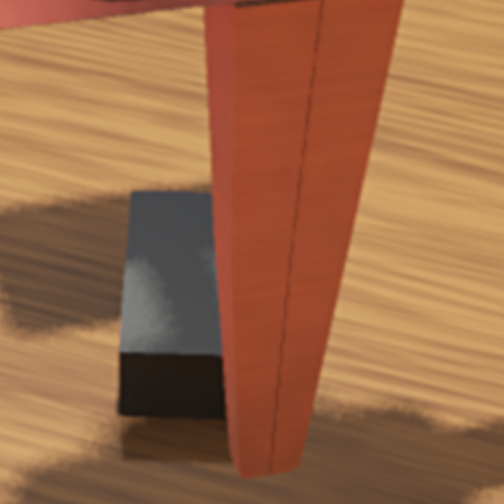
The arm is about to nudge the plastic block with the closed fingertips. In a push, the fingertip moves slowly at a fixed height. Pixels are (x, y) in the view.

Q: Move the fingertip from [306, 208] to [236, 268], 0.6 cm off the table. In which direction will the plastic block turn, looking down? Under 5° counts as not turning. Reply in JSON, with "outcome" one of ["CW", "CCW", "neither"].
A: {"outcome": "CCW"}
